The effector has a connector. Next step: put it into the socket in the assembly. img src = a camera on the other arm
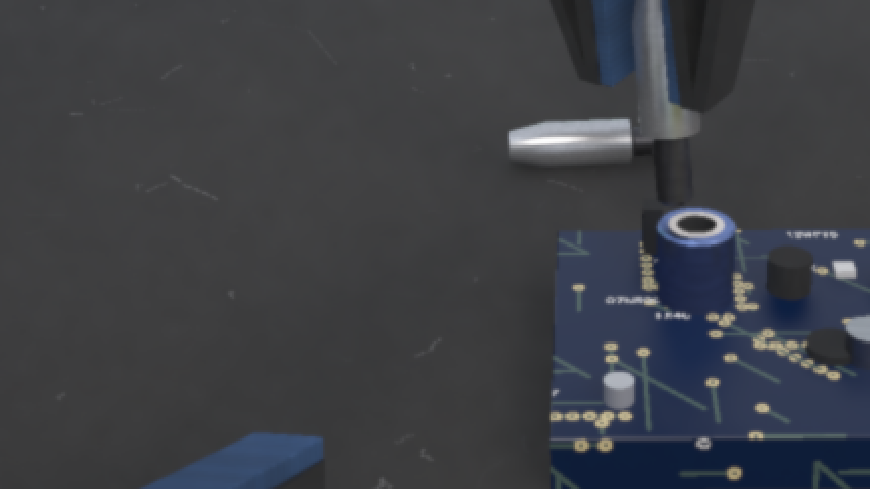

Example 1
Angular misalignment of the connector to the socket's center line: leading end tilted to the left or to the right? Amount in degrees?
Right, 5°

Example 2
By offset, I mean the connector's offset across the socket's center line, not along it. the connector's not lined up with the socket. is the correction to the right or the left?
to the right

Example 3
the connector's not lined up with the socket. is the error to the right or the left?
to the left

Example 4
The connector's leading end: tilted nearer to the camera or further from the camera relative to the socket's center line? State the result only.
Nearer

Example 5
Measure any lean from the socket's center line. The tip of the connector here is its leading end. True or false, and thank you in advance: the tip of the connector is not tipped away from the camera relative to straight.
True

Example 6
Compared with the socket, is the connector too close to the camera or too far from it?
Too far

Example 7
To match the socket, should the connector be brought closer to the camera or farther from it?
Closer
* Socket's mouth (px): (696,224)
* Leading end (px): (675,202)
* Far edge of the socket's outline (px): (696,215)
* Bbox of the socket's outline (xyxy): [676, 215, 716, 234]
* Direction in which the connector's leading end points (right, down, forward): [0.08, 0.97, 0.22]
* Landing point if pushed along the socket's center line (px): (675,216)
